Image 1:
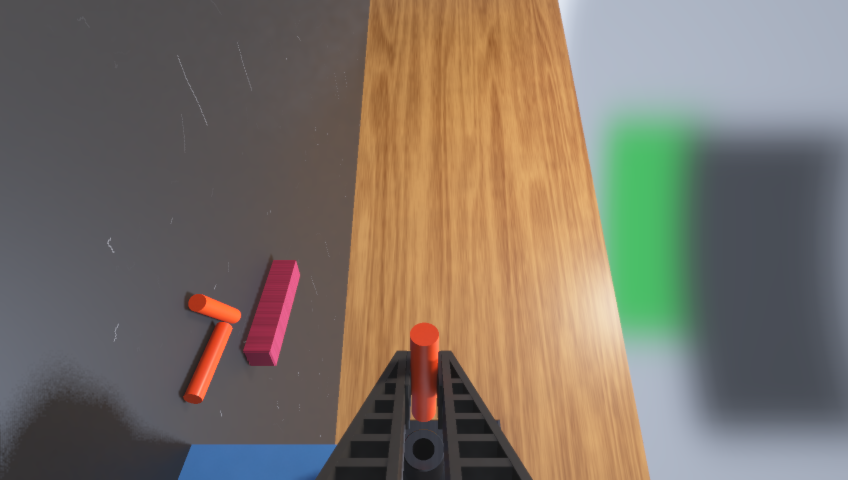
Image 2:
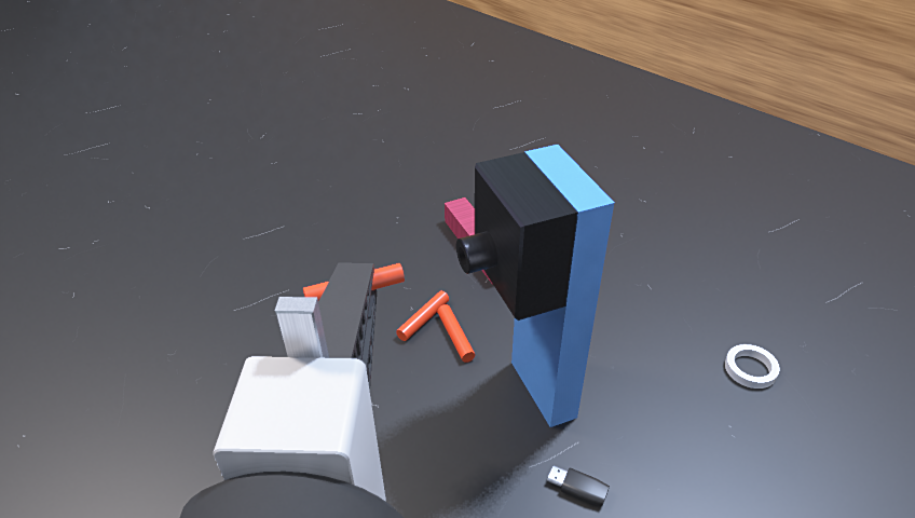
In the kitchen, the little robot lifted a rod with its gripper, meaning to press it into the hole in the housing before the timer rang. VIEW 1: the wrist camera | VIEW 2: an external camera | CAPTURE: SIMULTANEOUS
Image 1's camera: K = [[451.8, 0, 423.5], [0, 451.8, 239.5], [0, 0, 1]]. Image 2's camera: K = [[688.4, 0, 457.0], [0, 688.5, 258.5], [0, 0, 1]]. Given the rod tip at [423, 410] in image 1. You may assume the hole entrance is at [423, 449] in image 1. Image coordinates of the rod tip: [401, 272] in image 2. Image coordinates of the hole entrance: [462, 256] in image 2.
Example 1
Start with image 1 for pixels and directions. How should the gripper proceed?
It's lined up and straight, so slide it straight in.
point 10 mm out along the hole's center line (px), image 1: [423, 434]
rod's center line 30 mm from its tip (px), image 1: [424, 351]
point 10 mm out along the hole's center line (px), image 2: [438, 262]
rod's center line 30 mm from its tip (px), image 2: [324, 292]
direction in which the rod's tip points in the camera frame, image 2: [0.93, -0.24, 0.28]
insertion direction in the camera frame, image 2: [0.93, -0.25, 0.27]
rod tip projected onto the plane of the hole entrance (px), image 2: [462, 256]
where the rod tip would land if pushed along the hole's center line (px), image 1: [423, 449]
